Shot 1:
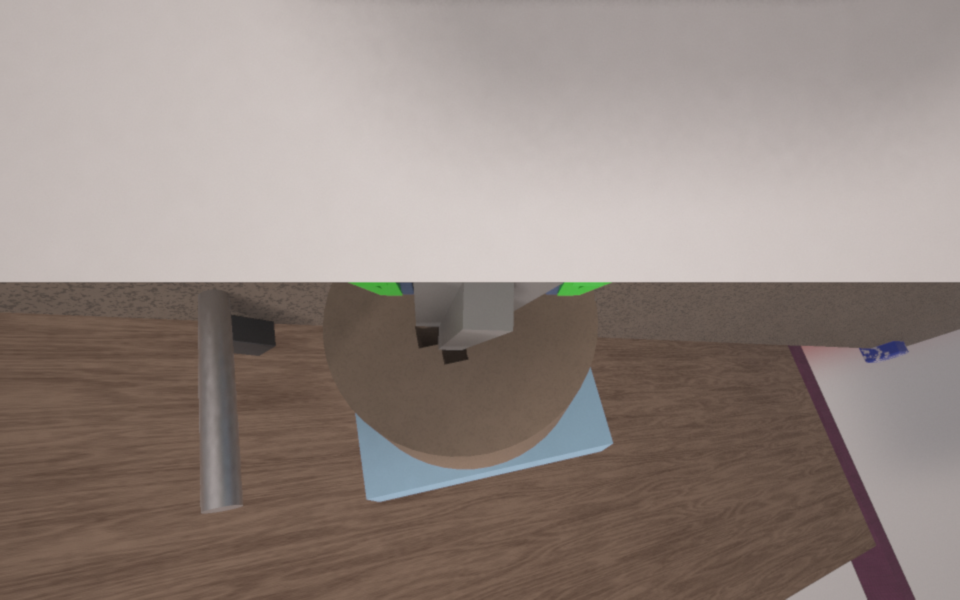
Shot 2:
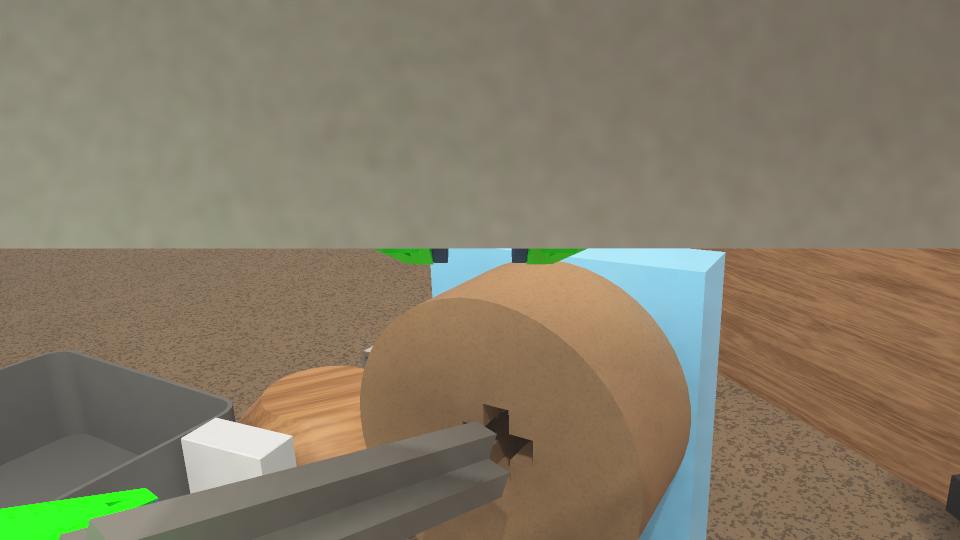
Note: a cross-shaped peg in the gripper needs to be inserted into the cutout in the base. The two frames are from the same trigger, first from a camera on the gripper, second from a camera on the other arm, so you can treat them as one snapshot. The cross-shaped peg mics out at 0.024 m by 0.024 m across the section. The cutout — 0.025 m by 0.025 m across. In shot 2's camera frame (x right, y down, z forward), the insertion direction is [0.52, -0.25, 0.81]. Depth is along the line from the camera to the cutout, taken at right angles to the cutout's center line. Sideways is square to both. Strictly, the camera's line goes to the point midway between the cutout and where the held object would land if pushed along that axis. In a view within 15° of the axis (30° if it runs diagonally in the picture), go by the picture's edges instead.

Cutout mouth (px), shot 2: (496, 443)
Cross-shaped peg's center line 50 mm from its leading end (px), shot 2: (350, 506)

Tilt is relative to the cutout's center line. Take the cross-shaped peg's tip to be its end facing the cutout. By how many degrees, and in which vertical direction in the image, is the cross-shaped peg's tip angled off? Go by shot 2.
13.9° down

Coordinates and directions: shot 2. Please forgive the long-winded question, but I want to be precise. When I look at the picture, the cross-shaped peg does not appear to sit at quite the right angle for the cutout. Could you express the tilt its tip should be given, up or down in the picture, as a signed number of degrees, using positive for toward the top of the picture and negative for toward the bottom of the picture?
+13.9°
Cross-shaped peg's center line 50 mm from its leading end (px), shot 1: (461, 298)

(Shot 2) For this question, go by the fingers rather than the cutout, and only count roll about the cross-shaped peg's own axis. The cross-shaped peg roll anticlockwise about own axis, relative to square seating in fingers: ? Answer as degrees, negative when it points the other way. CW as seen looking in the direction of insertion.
-1.4
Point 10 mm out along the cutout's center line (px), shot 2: (479, 459)
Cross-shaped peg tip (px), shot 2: (474, 463)
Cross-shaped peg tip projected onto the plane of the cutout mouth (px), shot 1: (452, 326)

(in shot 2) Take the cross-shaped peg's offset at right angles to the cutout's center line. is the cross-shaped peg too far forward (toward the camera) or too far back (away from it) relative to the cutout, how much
too far back, 2.0 mm

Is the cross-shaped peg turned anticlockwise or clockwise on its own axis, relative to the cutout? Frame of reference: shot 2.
Clockwise

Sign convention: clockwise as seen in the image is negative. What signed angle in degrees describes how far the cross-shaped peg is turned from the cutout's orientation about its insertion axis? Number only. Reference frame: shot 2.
-12.9
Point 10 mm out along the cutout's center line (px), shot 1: (447, 321)
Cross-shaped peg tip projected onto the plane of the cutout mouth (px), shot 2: (493, 446)
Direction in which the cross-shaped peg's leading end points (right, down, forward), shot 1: [-0.11, 0.12, 0.99]
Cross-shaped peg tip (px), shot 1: (450, 315)
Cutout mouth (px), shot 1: (449, 330)
